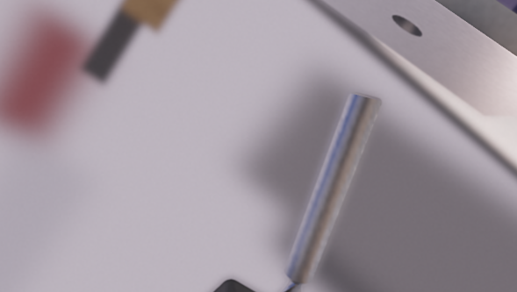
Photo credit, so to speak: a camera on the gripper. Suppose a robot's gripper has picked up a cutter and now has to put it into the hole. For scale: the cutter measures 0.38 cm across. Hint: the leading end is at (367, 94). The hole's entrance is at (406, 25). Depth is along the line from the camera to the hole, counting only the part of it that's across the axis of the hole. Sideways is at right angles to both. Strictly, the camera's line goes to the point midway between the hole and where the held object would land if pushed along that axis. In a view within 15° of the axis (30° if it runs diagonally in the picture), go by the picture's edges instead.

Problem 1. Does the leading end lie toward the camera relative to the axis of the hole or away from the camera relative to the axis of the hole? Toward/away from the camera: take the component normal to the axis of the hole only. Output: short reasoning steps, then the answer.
Leading end at (367, 94), hole at (406, 25)
Gap along the axis ≈ 8.6 mm
Pushed straight in, it lands at (425, 26)
Its miss has a component of 9.7 px toward the camera
Scale that way ≈ 2.84 px/mm
Offset = 9.7 / 2.84 = 3.4 mm
=> toward
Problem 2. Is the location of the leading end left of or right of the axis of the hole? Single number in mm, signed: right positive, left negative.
1.5
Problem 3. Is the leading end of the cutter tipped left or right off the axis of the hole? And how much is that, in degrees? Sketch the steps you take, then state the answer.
Leading end at (367, 94)
20 mm back along its center line: (306, 253)
If it were straight, that would be at (253, 227)
The difference has a component of 58.0 px right
At about 8.29 px/mm, that's 58.0 / 8.29 = 7.0 mm
Its tail end leans asin(7.0 / 20) = 20° that way, so its leading end points left
=> left, 20 deg
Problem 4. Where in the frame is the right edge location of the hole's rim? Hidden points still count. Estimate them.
(421, 36)
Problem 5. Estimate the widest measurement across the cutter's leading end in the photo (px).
36 px
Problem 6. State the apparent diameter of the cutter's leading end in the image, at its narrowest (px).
1 px
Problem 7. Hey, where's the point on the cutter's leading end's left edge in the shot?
(349, 89)
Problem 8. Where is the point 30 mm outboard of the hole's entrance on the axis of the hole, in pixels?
(241, 222)
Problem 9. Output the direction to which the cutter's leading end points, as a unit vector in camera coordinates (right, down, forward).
[0.25, -0.92, -0.28]
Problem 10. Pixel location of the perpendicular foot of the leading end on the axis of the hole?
(353, 88)
